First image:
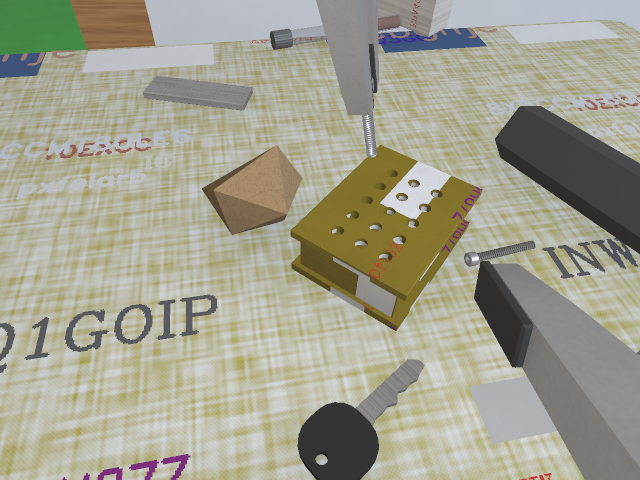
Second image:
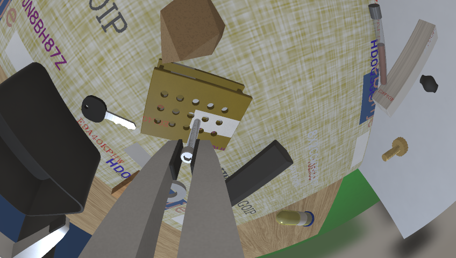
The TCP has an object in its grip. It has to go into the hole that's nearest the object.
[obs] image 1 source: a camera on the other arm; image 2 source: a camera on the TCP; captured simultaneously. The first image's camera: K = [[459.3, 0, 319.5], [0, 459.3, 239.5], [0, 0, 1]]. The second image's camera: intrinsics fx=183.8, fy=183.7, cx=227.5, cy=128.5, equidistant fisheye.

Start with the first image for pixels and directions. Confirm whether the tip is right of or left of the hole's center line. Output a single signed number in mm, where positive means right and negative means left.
-0.7
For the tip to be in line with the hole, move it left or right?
Right
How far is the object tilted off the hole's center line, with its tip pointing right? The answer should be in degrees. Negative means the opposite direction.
10
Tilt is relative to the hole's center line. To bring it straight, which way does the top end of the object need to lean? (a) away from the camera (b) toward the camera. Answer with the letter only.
a
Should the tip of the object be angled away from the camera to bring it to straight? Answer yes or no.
no
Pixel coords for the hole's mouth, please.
[366, 200]
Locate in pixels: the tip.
[371, 154]
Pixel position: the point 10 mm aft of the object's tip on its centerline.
[369, 134]
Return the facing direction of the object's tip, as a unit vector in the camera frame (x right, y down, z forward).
[0.17, 0.55, 0.81]
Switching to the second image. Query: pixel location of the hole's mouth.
[195, 102]
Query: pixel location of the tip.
[197, 121]
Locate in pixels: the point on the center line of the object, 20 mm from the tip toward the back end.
[192, 140]
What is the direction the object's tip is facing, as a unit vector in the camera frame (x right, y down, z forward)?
[-0.02, -0.46, 0.89]
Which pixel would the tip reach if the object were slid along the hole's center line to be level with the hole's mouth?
[195, 101]
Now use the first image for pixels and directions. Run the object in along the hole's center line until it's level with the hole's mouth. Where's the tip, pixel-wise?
[365, 199]
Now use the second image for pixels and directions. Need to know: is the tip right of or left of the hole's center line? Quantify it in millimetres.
0.1 mm right
